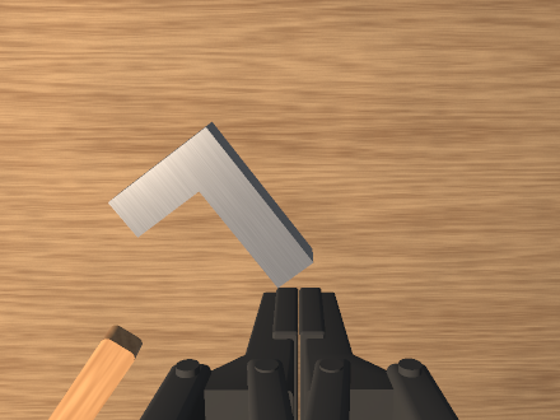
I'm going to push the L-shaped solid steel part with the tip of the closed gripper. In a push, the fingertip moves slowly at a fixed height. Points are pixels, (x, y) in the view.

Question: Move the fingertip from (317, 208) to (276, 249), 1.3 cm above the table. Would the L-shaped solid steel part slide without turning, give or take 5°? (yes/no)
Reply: no
